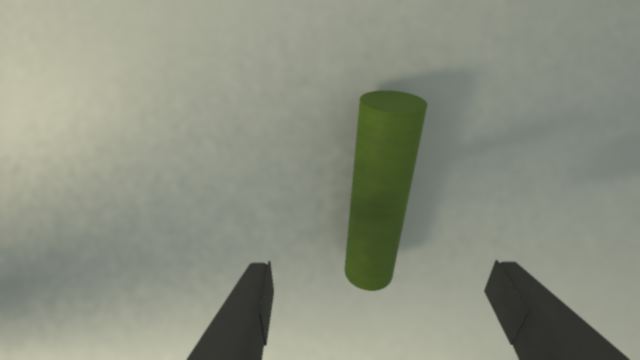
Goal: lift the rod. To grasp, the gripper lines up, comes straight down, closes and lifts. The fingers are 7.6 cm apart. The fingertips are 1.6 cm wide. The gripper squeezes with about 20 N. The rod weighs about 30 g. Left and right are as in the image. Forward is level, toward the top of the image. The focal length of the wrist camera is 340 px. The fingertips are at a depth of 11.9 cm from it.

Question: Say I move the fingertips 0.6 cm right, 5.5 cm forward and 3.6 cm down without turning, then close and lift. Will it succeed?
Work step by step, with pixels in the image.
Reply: Open fingertips: (290, 89) and (505, 87)
Their height above the table: 0.4 cm
Way in: clear.
The fingers overlap it by 1.8 cm from their tips.
Width at the pads: 2.2 cm
Once gripped, the pads press on it head-on.
Weight: about 30 g
Center of mass: (378, 200), 4.0 cm horizontally from the middle of where it's gripped
The pads can hold that.
Answer: Yes

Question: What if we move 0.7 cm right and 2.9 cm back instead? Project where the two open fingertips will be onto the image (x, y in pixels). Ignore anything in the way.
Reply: (294, 326) and (486, 325)
